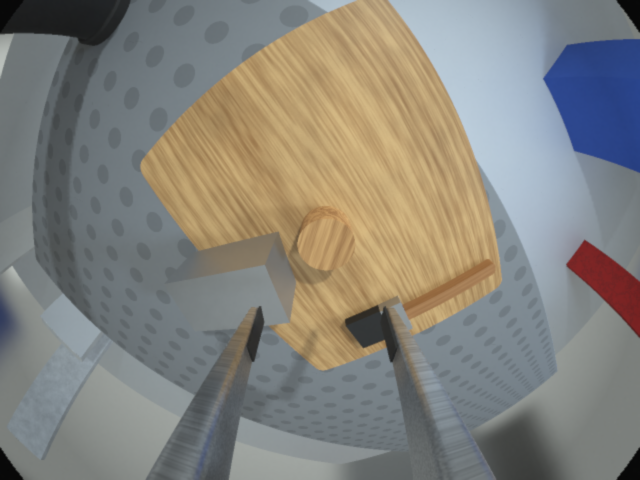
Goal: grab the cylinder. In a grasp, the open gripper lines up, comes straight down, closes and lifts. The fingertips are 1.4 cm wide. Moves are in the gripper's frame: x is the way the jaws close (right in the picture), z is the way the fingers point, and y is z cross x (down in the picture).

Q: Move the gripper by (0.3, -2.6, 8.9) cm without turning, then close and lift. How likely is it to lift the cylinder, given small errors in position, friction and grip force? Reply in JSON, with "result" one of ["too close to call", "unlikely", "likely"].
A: {"result": "likely"}

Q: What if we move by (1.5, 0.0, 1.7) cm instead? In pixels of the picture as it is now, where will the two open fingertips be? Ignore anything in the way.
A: (289, 297) and (397, 296)

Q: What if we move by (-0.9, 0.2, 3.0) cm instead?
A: (260, 287) and (361, 288)

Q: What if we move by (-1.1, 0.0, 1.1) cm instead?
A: (250, 302) and (362, 304)

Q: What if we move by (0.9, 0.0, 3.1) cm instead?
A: (284, 285) and (385, 284)

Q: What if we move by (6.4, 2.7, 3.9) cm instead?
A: (355, 306) and (437, 301)

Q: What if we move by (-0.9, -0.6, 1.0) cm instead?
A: (251, 295) and (366, 296)

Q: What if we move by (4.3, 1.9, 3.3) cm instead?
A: (329, 303) and (420, 300)
